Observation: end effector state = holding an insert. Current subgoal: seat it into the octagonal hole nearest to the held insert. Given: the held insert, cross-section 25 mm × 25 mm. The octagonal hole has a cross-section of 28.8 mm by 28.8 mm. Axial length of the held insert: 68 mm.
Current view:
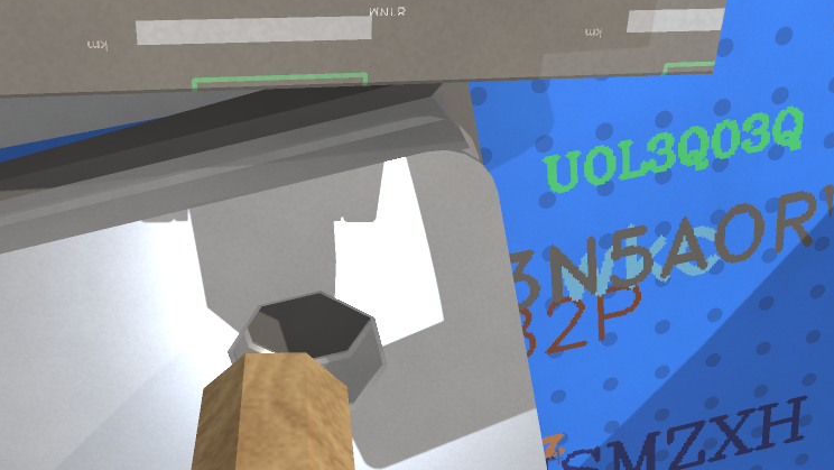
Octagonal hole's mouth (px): (308, 359)
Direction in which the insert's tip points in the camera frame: [-0.06, -0.40, 0.92]
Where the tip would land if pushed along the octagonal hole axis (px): (277, 336)

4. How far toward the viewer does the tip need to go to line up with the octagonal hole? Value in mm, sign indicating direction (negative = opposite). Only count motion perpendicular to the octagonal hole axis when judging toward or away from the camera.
-5.7

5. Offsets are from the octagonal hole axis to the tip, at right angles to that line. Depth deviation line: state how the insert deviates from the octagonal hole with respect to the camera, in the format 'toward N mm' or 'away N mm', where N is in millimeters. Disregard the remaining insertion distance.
toward 5.7 mm
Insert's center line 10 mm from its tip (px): (274, 452)
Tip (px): (275, 411)
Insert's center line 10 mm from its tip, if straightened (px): (274, 452)
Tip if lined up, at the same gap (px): (310, 435)
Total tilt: 0 degrees
